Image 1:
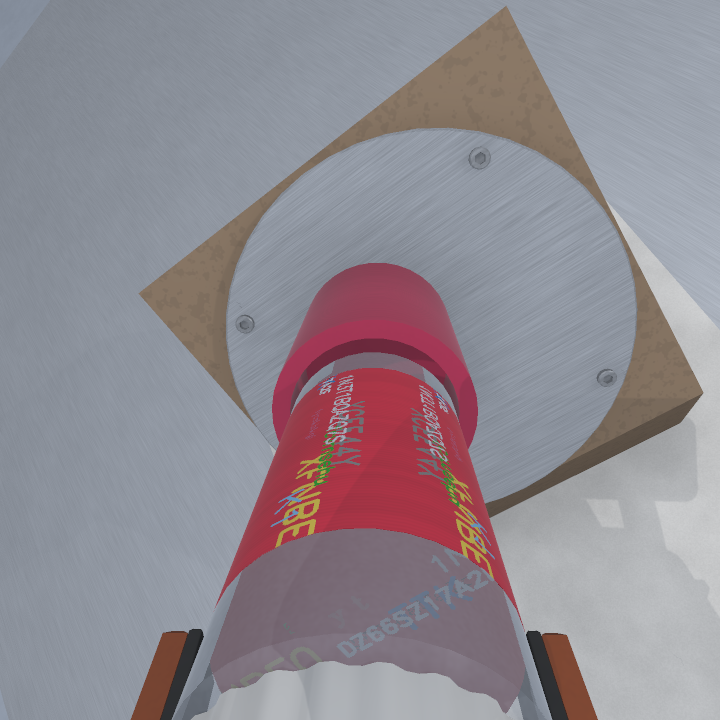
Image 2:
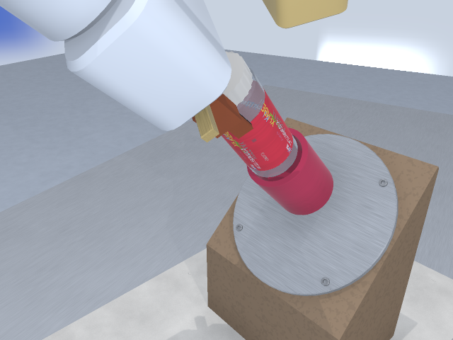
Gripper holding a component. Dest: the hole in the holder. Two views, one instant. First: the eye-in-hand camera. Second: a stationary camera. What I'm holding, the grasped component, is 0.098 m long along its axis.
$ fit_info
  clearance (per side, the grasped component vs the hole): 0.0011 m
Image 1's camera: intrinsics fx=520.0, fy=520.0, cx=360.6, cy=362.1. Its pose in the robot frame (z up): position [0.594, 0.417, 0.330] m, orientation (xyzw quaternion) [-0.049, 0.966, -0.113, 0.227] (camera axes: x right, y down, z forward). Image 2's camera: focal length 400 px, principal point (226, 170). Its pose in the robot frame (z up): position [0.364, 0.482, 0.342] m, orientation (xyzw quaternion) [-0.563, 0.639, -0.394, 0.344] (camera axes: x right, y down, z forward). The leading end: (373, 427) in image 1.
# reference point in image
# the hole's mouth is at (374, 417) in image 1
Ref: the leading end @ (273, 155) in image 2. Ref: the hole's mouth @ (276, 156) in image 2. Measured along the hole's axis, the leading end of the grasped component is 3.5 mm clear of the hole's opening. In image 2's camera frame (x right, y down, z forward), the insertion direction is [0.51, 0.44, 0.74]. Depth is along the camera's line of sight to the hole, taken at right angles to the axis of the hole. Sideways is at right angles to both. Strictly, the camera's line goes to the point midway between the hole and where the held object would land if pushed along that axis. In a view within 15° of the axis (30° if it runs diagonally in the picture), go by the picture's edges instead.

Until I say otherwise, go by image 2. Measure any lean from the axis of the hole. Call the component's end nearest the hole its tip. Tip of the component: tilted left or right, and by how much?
Left by 4°

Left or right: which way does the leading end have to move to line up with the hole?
right
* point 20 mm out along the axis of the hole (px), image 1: (372, 460)
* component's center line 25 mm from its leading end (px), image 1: (372, 480)
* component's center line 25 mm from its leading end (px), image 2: (261, 138)
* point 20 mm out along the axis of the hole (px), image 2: (265, 144)
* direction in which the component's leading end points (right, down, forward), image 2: [0.45, 0.47, 0.76]
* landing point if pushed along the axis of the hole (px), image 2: (275, 157)
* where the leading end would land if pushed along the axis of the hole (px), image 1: (374, 421)

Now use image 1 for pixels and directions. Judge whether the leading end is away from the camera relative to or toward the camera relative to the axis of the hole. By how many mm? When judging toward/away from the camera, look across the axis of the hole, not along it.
1.1 mm away

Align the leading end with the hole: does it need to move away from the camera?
no
